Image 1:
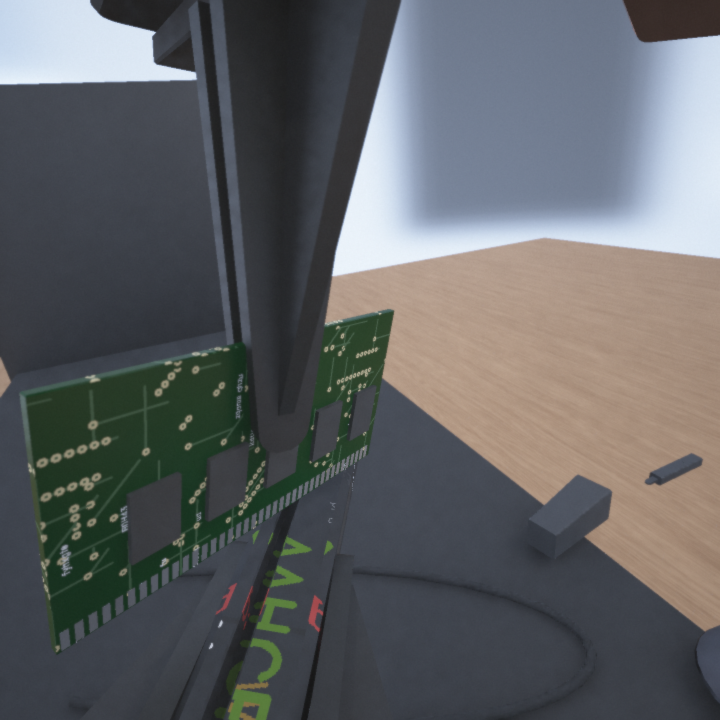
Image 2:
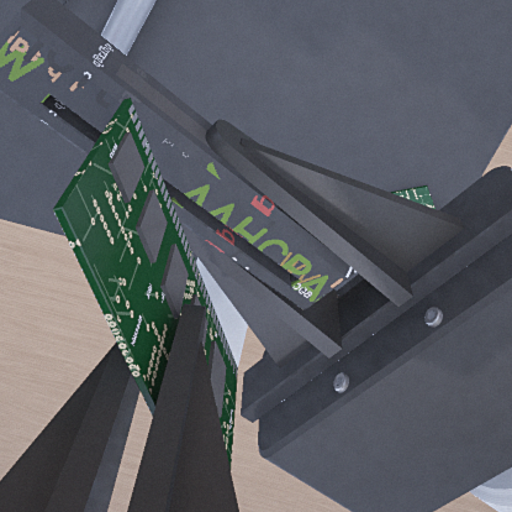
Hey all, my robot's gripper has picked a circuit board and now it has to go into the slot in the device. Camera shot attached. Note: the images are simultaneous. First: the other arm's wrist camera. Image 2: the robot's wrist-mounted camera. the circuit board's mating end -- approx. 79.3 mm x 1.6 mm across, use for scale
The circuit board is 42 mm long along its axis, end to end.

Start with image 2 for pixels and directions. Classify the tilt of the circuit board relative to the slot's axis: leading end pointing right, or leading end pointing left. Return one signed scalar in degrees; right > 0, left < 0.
1
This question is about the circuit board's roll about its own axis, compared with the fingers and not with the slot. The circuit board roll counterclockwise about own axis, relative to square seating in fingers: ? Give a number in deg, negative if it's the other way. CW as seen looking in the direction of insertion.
22
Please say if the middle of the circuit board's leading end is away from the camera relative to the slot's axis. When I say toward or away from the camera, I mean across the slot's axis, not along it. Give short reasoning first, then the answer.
Image 2: leading end at (186, 245), slot at (180, 199)
Image 1: leading end at (259, 522), slot at (278, 537)
Let g be the gap along the axis, d the offset away from image 2's camera, and s the offset to the right in image 2
s ≈ 3.8 mm
In image 2 it looks 10.2 mm out along the axis: 0.62 g + 0.78 d - 0.02 s = 10.2
In image 1 it looks 3.2 mm out along the axis: 0.7 g - 0.19 d - 0.69 s = 3.2
Solving: g = 9.8 mm, d = 5.4 mm
=> yes
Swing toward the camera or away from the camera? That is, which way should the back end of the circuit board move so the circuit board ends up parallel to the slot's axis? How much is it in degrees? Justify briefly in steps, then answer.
Leading end at (186, 245)
30 mm back along its center line: (163, 345)
If it were straight, that would be at (164, 355)
The difference has a component of 9.5 px toward the camera
At about 3.68 px/mm, that's 9.5 / 3.68 = 2.6 mm
Its back end leans asin(2.6 / 30) = 5° that way, so its leading end points away from the camera
=> away, 5°
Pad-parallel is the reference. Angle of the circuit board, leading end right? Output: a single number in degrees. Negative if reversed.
-2
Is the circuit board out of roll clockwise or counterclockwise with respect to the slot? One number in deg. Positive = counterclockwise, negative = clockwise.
-30
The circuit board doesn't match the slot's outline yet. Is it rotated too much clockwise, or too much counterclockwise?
It's rotated too much clockwise.
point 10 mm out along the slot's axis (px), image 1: (278, 503)
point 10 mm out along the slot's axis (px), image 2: (174, 226)
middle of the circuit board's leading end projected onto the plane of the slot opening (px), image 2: (191, 219)
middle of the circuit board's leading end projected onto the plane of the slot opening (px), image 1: (259, 555)
